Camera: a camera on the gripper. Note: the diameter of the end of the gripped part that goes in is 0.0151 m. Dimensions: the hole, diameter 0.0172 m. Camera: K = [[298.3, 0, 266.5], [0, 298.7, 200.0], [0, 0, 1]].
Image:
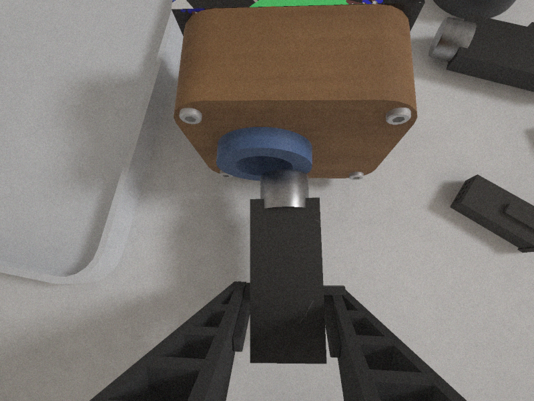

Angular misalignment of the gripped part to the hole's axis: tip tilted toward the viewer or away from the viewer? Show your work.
If it were straight, the gripped part would be seen about 72° from end-on
It's seen about 75° from end-on
Its tail end leans 75 - 72 = 3° away from the viewer, so its tip points toward the viewer
Answer: toward

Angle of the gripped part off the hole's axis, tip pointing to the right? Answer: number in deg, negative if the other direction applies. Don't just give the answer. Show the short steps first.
Tip at (284, 175)
50 mm back along its center line: (287, 344)
If it were straight, that would be at (279, 347)
The difference has a component of 8.7 px to the right
At about 3.55 px/mm, that's 8.7 / 3.55 = 2.5 mm
Its tail end leans asin(2.5 / 50) = 3° that way, so its tip points to the left
Answer: -3

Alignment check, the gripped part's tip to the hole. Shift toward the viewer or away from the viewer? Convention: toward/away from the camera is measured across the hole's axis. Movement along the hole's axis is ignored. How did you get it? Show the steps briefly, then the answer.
Tip at (284, 175), hole at (264, 167)
Gap along the axis ≈ 0.7 mm
Pushed straight in, it lands at (284, 173)
Its miss has a component of 6.0 px away from the viewer
Scale that way ≈ 1.08 px/mm
Offset = 6.0 / 1.08 = 5.6 mm
Answer: toward

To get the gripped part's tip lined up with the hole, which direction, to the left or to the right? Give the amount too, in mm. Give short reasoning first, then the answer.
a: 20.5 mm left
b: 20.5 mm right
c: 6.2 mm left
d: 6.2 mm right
Tip at (284, 175), hole at (264, 167)
Gap along the axis ≈ 0.7 mm
Pushed straight in, it lands at (284, 173)
Its miss has a component of 20.2 px to the right
Scale that way ≈ 3.24 px/mm
Offset = 20.2 / 3.24 = 6.2 mm
Answer: c

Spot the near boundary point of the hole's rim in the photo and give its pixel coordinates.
(263, 156)

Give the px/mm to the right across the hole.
3.3

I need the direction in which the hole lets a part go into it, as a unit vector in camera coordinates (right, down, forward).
[0.04, -0.97, 0.23]
